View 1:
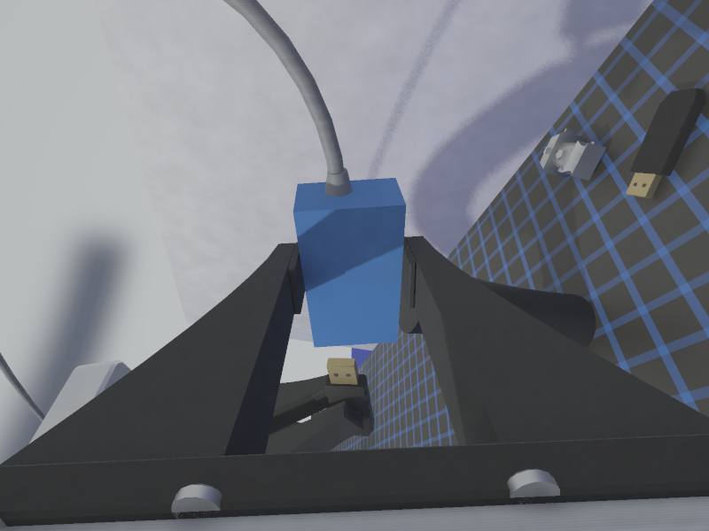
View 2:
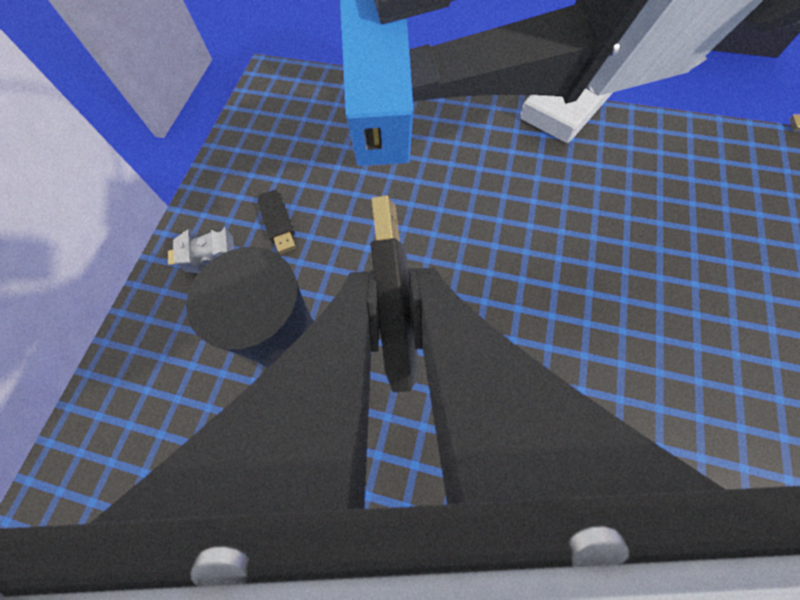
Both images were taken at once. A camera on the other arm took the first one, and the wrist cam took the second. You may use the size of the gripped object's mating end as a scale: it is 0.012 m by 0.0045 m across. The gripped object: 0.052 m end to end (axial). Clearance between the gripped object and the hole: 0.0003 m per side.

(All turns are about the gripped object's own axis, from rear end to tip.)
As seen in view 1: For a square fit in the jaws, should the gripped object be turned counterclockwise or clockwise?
Counterclockwise
